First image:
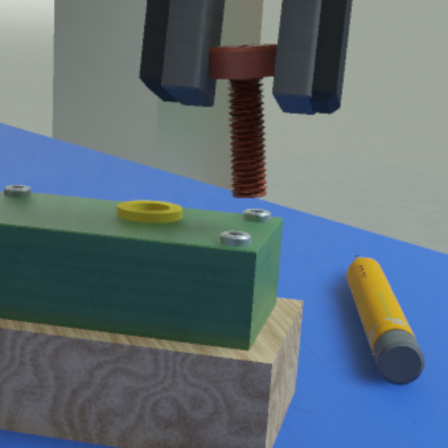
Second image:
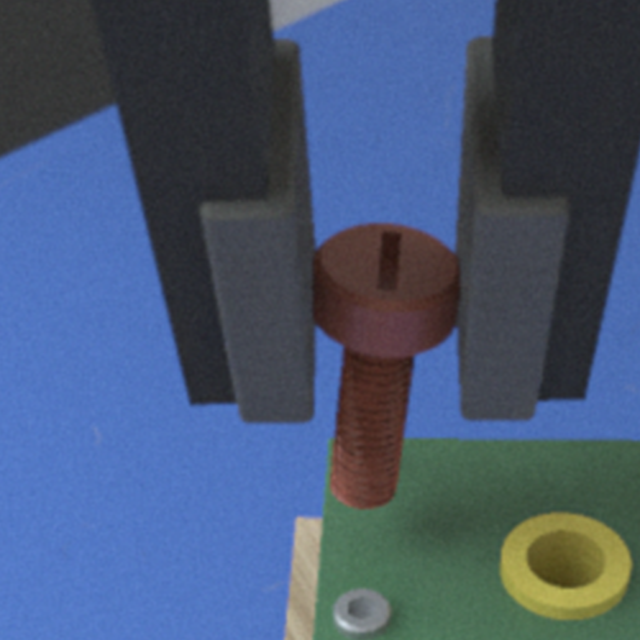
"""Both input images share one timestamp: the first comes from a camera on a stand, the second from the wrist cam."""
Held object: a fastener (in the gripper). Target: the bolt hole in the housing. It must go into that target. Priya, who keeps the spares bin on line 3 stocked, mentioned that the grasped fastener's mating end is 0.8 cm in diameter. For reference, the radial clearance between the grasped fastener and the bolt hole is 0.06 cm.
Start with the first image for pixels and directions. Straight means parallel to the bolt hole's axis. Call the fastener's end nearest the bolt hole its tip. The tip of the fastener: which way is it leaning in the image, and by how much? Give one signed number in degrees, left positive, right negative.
-6°

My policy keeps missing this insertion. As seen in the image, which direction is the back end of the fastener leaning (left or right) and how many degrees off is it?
Left, 6 degrees

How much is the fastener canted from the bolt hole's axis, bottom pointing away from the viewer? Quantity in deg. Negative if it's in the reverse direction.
-1

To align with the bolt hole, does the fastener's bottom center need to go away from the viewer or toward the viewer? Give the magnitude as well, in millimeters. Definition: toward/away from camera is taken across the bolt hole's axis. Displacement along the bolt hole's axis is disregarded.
10.5 mm away

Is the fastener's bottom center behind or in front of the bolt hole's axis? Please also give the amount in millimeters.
10.5 mm in front
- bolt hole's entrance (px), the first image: (150, 206)
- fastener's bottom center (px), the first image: (249, 195)
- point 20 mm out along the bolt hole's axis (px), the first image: (153, 118)
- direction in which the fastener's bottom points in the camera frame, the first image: [0.05, 0.96, 0.28]
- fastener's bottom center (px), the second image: (363, 487)
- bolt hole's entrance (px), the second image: (565, 558)
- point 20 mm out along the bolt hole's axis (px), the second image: (583, 429)
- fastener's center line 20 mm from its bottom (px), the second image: (379, 351)
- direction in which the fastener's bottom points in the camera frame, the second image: [-0.09, 0.71, 0.70]
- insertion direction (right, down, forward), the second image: [0.01, 0.70, 0.71]
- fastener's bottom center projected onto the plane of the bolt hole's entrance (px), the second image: (364, 522)
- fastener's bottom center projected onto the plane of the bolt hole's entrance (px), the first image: (247, 221)

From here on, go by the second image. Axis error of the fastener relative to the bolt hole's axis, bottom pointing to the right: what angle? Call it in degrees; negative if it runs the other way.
-6

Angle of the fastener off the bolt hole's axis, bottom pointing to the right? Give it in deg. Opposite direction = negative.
-6
